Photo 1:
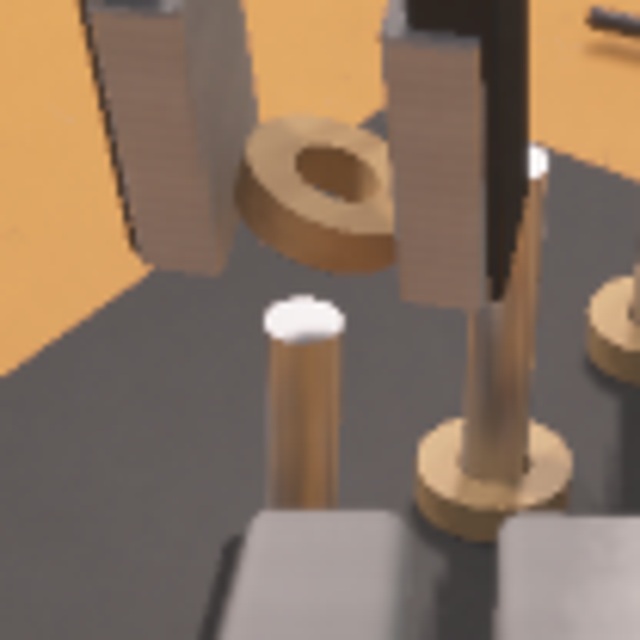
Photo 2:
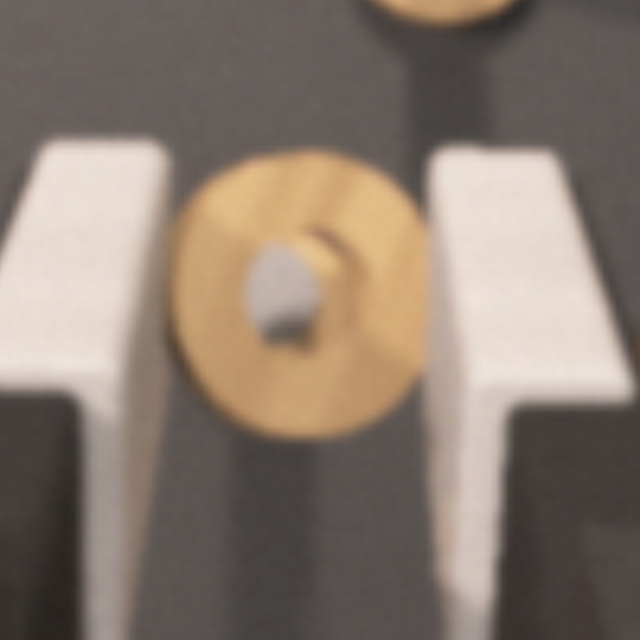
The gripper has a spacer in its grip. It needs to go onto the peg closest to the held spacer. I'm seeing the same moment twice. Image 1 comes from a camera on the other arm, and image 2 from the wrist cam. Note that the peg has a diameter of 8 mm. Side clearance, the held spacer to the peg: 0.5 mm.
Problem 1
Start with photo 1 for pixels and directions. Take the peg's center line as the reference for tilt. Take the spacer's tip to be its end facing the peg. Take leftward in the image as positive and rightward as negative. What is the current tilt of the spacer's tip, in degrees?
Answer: 18°

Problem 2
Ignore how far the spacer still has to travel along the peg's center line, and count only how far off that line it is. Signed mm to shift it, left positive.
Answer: 1.6 mm

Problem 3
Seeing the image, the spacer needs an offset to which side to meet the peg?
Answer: The left

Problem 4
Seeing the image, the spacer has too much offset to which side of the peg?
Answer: The right
